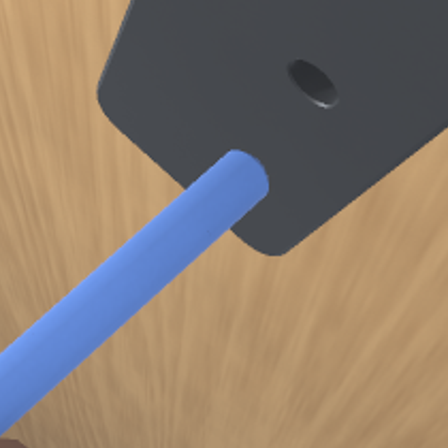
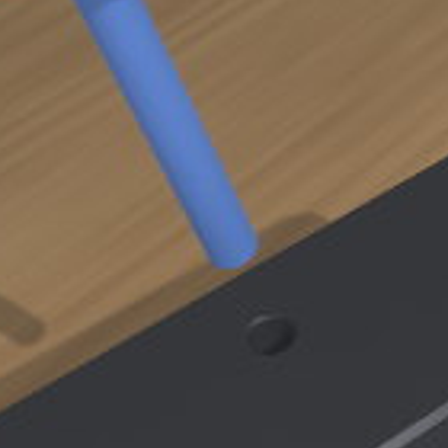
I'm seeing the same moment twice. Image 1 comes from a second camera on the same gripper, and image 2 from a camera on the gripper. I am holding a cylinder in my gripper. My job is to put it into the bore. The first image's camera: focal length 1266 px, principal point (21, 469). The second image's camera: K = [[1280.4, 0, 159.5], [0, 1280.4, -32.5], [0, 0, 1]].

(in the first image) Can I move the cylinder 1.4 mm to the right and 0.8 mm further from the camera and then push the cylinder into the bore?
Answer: No. That move goes the wrong way. Tilt the cylinder's back end 5.9° to the right and 9.9° further from the camera, pivoting on its tip. Shift the cylinder 1.4 mm to the left and 0.8 mm further from the camera. Then push it straight in.
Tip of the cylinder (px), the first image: (251, 169)
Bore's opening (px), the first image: (312, 83)
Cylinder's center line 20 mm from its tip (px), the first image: (135, 273)
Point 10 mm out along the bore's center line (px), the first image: (258, 144)
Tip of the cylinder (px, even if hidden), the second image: (235, 252)
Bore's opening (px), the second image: (270, 334)
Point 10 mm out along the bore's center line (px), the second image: (252, 274)
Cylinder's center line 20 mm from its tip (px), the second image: (180, 142)
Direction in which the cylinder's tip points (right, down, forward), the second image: [0.36, 0.77, 0.53]
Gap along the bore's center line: 13.3 mm
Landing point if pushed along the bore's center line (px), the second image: (259, 332)
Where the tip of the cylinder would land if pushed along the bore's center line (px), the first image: (323, 88)
